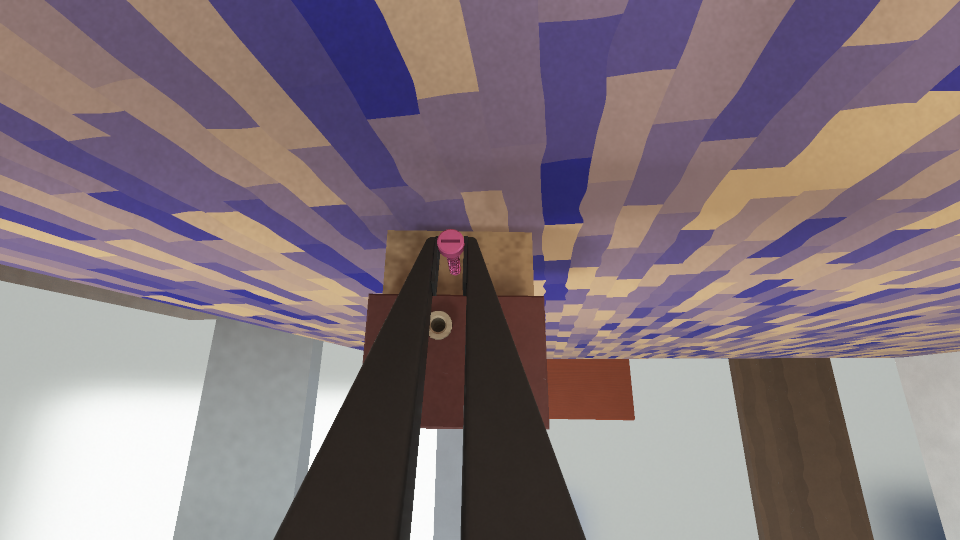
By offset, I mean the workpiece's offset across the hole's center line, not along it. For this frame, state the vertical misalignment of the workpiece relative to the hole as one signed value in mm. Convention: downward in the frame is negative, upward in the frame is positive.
+17 mm

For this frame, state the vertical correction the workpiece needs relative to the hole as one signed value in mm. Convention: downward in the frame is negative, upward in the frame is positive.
-17 mm

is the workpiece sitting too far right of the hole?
yes

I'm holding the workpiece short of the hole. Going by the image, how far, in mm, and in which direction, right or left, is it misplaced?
6 mm, right
